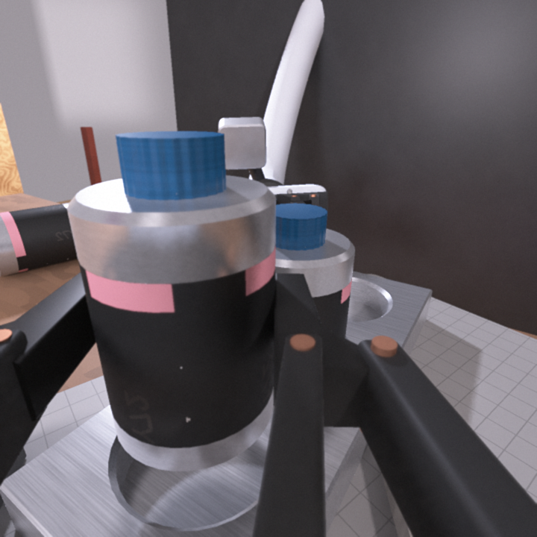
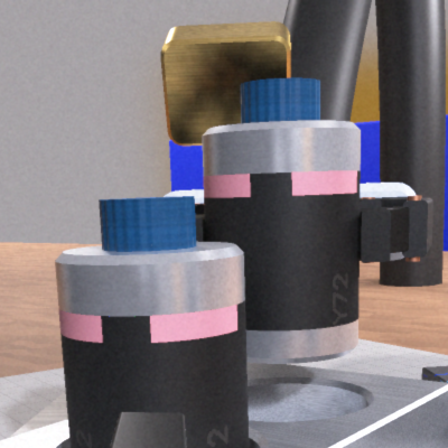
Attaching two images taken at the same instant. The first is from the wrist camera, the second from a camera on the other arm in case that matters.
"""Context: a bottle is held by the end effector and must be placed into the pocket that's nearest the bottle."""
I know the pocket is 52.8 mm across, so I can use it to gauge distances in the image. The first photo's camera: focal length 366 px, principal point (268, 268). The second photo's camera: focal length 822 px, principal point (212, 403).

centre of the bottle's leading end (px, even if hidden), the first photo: (197, 407)
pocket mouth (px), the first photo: (201, 439)
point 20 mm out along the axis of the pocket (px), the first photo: (197, 391)
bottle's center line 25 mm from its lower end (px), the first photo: (190, 338)
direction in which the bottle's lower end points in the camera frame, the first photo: [-0.01, 0.92, 0.40]
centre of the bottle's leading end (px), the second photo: (283, 349)
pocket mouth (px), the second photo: (283, 397)
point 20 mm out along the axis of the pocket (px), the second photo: (282, 335)
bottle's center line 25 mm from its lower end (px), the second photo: (282, 269)
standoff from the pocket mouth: 15.1 mm
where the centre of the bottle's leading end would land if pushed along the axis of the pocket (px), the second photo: (284, 396)
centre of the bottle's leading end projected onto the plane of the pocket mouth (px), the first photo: (200, 442)
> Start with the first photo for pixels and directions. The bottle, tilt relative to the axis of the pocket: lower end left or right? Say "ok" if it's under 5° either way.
ok
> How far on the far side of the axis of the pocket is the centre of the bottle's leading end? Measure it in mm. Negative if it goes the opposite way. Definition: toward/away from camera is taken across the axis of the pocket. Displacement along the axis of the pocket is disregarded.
-1.2
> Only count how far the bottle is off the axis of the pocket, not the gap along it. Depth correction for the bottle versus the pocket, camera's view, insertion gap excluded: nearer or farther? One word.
farther
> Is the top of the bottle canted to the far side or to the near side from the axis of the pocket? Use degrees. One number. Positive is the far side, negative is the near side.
0.1
